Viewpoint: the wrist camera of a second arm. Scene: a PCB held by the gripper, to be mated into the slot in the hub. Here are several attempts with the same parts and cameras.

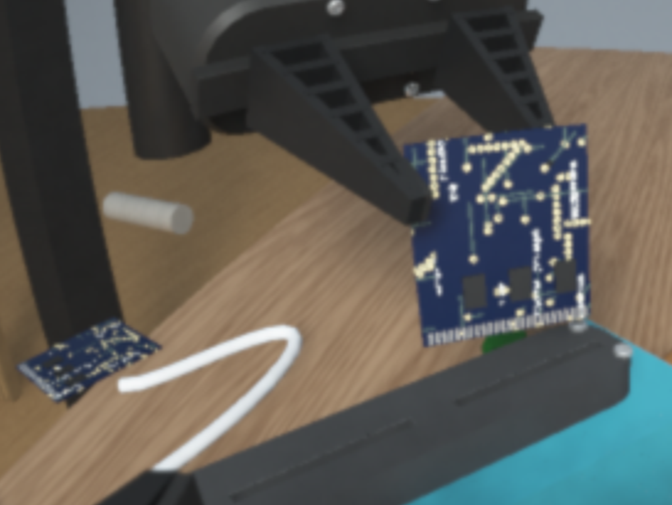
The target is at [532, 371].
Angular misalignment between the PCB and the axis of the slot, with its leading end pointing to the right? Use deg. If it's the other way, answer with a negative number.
2
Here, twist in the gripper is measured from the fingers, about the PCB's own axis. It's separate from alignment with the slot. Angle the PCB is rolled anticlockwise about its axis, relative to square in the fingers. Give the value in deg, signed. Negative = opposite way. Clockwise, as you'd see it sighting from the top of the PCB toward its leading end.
-19
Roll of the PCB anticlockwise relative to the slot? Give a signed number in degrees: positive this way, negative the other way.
-19
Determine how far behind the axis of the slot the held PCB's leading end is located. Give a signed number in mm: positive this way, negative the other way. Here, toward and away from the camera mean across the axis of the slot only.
6.9
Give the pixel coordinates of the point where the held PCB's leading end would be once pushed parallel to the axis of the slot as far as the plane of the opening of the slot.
[509, 360]

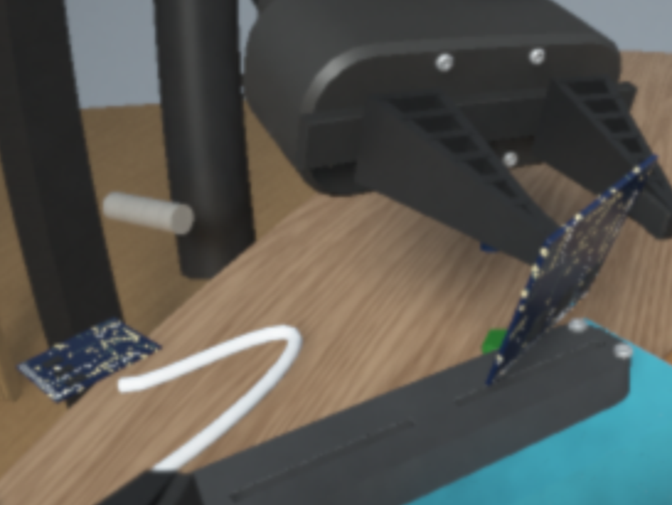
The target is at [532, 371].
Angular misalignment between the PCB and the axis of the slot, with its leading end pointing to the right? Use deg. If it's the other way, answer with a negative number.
-17
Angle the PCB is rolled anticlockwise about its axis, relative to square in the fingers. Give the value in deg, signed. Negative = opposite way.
21
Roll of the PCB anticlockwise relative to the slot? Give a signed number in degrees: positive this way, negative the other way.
19
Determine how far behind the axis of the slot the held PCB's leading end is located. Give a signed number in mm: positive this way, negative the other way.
6.6
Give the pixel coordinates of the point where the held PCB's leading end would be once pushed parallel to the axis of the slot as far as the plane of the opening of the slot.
[540, 359]

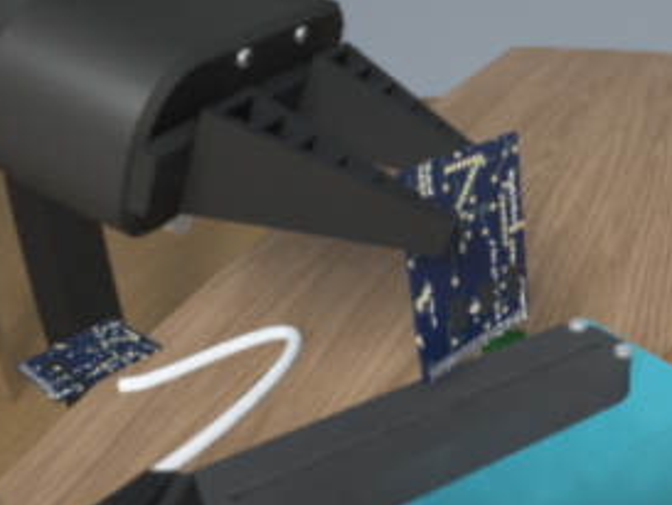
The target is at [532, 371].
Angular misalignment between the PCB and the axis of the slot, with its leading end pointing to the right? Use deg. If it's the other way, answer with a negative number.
2
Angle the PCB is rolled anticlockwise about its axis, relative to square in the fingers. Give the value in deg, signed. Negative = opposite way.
-22
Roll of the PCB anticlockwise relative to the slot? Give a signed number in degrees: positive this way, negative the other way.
20
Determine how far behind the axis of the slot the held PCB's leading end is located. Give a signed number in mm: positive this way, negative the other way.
5.3
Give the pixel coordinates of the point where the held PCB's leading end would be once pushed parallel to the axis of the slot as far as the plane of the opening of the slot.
[480, 364]

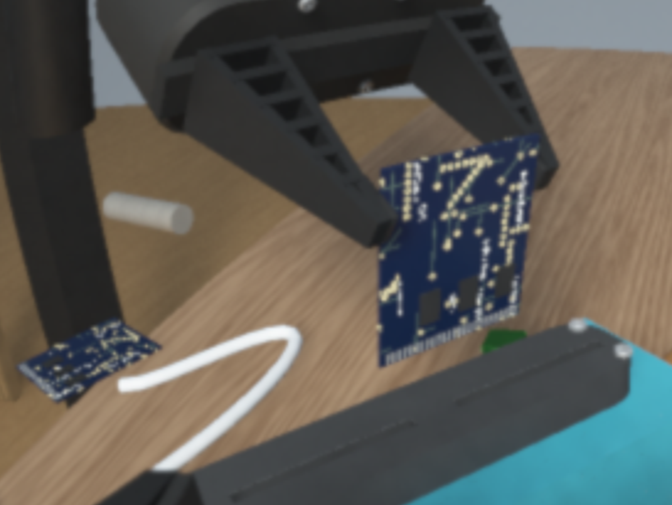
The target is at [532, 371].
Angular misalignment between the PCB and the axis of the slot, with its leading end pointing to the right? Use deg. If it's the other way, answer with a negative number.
-7
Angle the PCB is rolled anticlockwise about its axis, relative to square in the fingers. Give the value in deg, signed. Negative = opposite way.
-4
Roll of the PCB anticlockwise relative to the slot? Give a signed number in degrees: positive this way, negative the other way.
5
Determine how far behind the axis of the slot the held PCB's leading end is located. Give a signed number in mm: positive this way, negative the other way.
5.7
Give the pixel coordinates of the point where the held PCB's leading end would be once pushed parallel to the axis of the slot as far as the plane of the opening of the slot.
[453, 365]

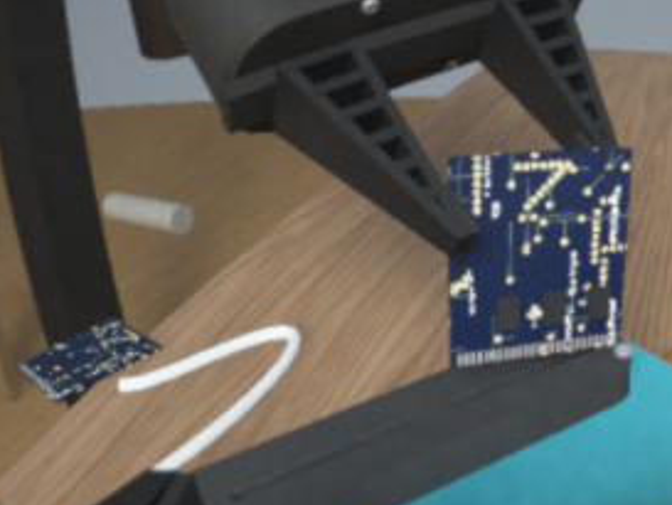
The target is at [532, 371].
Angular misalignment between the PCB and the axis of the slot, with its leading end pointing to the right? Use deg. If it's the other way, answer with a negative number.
-2
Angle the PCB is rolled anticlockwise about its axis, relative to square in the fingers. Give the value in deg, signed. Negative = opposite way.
-16
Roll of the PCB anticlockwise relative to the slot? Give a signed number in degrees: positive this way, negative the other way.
-17
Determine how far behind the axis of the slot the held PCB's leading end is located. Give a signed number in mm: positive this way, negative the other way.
-2.8
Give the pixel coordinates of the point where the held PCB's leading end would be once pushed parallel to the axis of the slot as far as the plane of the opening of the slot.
[537, 376]

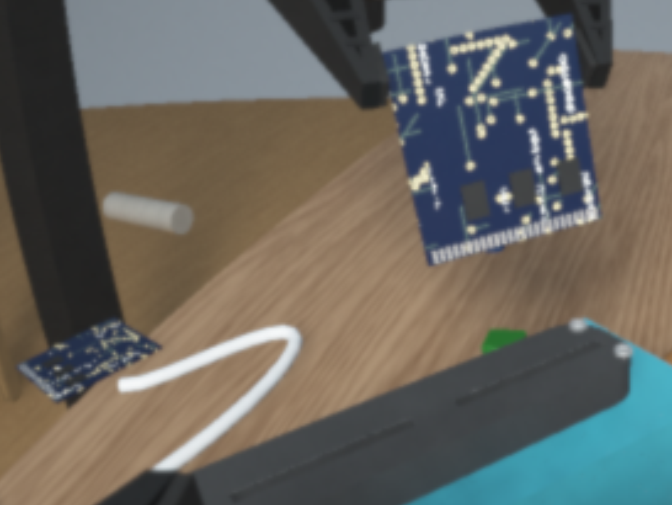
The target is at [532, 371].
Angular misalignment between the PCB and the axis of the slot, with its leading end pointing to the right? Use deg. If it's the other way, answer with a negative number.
9
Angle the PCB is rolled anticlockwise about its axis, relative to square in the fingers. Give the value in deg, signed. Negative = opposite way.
-1
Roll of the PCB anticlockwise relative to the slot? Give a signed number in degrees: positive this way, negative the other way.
-18
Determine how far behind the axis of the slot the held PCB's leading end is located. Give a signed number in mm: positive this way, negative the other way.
5.3
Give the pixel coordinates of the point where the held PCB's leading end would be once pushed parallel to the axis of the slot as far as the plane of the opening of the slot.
[520, 362]

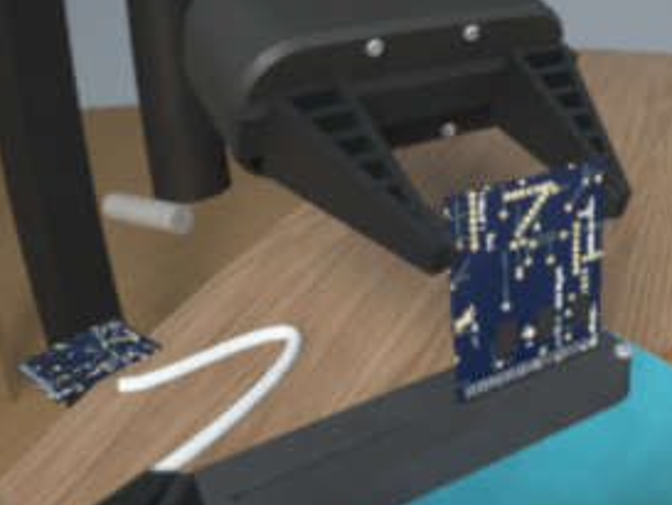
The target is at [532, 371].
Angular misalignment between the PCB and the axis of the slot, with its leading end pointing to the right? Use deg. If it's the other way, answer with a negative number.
0
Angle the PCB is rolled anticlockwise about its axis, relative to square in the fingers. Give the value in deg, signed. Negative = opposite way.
0
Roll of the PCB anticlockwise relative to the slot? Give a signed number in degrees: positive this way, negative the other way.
0
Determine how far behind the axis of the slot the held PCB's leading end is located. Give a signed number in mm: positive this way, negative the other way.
0.0
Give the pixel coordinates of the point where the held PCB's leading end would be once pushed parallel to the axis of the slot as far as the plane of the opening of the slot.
[532, 371]

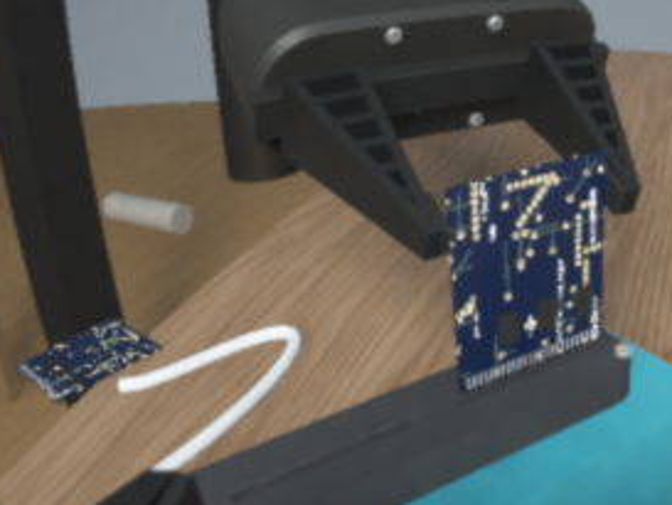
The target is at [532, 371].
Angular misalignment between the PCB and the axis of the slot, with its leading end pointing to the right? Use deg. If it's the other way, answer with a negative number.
0
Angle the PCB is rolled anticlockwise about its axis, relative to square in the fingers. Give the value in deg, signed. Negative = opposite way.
7
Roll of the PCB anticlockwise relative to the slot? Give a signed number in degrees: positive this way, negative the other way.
0
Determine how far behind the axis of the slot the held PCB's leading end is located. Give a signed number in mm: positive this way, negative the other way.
0.5
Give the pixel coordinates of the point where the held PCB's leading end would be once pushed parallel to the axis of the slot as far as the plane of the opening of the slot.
[534, 370]
